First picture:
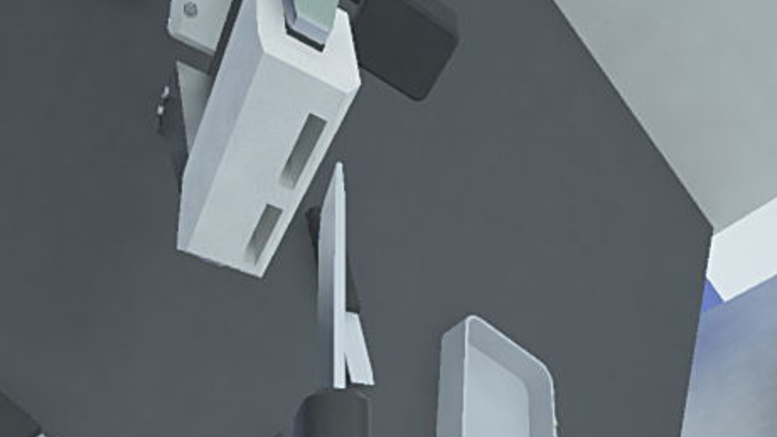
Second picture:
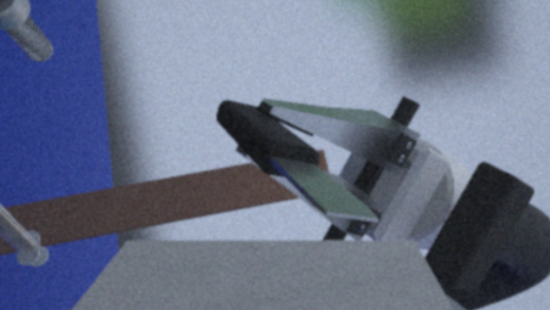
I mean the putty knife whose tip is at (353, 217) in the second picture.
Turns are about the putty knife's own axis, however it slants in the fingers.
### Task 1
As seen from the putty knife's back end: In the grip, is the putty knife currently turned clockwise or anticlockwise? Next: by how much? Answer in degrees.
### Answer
Clockwise, 14°
